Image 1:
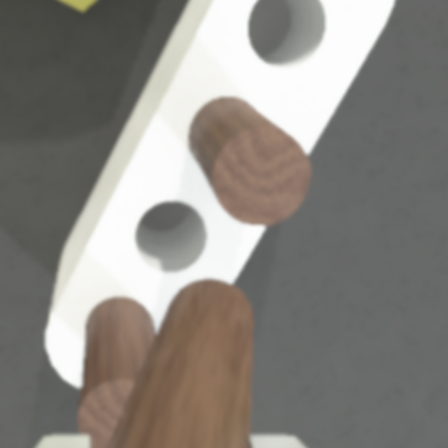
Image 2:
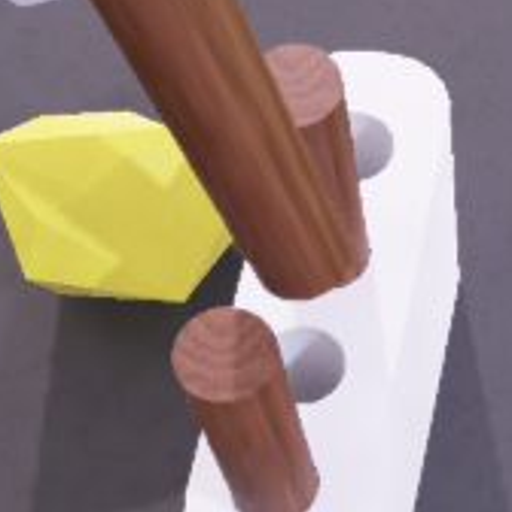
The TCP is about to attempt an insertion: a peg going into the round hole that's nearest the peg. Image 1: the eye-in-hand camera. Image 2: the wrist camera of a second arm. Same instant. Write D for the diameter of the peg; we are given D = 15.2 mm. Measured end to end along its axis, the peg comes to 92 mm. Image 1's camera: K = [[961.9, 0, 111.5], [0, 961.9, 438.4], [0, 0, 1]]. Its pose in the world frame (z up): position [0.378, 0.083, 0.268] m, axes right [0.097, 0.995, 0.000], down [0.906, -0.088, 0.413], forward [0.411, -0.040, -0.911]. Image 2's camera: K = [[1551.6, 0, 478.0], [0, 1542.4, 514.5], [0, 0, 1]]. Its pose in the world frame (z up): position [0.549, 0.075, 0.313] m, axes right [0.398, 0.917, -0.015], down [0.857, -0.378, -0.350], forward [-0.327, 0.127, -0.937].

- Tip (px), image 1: [208, 321]
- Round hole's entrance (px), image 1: [170, 237]
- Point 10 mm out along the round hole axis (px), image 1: [173, 248]
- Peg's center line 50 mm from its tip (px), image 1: [188, 412]
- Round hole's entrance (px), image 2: [302, 365]
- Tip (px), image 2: [303, 258]
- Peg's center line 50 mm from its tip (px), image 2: [188, 43]
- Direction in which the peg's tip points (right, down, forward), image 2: [0.17, 0.37, 0.91]
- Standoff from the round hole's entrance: 43.5 mm
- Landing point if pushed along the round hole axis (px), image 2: [333, 381]
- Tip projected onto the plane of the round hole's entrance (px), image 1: [190, 260]

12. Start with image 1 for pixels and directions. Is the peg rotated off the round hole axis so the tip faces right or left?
Right

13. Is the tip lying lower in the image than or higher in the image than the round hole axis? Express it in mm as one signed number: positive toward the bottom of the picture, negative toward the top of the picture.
4.9

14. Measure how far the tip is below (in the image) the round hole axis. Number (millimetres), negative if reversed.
4.9

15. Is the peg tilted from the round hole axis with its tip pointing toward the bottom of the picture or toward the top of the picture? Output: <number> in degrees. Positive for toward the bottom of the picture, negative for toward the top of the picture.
4.4

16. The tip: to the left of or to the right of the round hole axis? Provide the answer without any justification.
Right

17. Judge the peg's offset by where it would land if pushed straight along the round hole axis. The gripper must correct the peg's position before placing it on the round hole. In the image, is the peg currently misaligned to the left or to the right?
To the right

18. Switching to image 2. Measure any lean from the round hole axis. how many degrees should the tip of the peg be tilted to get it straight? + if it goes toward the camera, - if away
-4.1°

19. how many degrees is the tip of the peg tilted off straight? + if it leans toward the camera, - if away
+4.1°

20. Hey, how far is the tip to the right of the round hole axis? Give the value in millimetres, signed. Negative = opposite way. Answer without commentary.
4.5

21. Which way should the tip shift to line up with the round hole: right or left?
Left
